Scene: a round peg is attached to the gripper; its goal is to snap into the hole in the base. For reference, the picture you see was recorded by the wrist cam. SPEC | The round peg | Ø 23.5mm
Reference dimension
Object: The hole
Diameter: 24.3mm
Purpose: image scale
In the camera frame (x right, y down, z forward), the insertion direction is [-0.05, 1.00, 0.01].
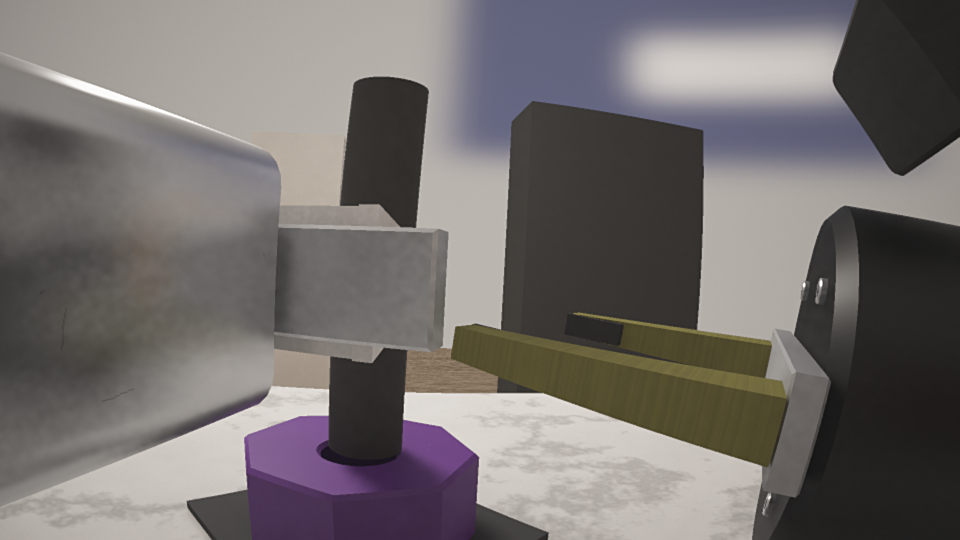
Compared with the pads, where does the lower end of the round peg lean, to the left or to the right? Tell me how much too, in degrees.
2 degrees left
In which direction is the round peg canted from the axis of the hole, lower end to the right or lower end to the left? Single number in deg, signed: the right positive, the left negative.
-1
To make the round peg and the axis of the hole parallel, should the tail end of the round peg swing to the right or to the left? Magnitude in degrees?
1 degree left
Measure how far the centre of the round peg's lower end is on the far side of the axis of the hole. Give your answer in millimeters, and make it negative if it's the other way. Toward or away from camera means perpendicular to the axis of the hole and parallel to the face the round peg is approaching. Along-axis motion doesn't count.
1
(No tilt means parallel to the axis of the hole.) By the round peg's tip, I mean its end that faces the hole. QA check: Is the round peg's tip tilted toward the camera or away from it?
The tip is tilted 2° away from the camera.
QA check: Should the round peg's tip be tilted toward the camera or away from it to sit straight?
The tip should be tilted 2° toward the camera.
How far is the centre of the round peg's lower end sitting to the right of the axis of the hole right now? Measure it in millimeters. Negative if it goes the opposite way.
2
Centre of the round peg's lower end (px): [365, 445]
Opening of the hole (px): [358, 450]
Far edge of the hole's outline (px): [358, 437]
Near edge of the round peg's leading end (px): [365, 459]
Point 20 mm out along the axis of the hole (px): [358, 389]
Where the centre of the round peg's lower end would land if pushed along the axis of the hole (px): [365, 449]
